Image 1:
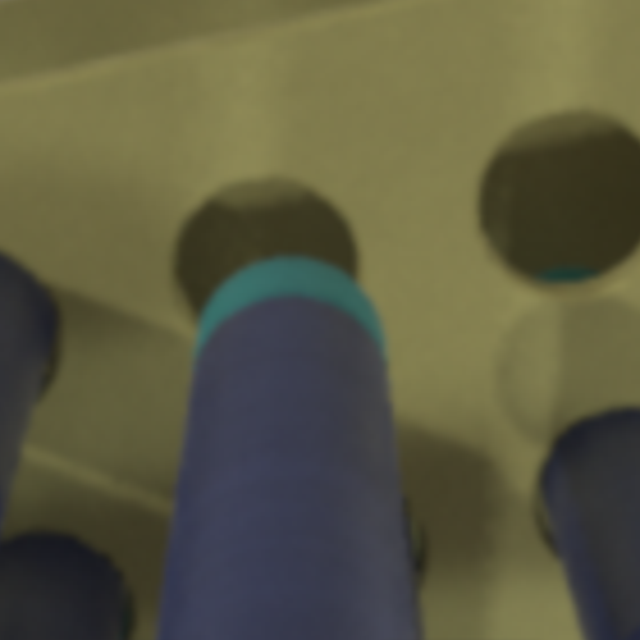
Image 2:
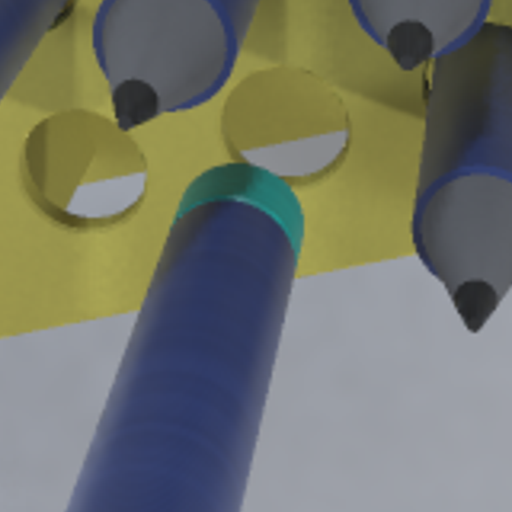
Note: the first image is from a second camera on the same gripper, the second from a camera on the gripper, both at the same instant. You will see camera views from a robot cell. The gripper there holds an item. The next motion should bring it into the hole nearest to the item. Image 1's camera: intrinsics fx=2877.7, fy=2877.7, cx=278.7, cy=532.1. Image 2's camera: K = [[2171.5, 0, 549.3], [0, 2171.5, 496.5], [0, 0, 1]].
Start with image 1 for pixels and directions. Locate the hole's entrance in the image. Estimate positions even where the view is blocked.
(267, 272)
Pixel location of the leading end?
(291, 345)
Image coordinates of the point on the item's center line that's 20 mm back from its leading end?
(289, 455)
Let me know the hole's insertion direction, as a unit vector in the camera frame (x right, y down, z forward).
[0.00, -0.33, 0.95]
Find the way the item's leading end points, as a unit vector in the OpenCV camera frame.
[0.01, -0.33, 0.94]
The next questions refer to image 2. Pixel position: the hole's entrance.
(283, 129)
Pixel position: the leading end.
(242, 218)
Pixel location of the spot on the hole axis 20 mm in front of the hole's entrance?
(258, 213)
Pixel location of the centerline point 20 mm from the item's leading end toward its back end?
(212, 319)
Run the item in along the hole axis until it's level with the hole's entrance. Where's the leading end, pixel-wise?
(268, 136)
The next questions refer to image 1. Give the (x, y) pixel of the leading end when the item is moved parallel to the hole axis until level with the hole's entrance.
(289, 261)
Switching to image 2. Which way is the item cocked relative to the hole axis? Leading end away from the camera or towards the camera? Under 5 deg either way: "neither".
neither
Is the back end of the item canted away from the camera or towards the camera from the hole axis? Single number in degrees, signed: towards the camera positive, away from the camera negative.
0
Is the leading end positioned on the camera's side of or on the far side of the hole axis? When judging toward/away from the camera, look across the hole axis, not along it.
Far side
